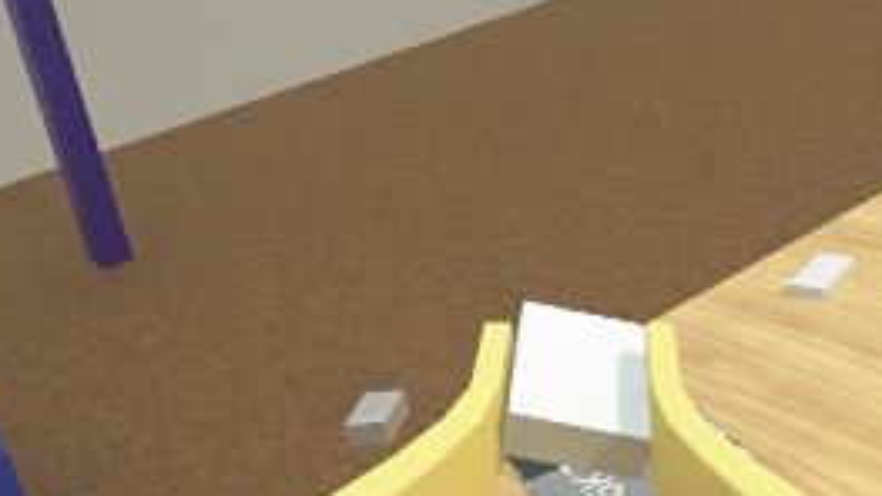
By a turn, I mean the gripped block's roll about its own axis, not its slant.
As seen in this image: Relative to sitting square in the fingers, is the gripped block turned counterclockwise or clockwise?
clockwise
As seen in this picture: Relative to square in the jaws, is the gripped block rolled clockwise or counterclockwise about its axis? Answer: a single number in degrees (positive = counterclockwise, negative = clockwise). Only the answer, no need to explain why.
-13
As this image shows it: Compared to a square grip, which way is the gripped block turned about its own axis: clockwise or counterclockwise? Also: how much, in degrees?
clockwise, 13°
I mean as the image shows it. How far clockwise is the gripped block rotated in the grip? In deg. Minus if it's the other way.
+13
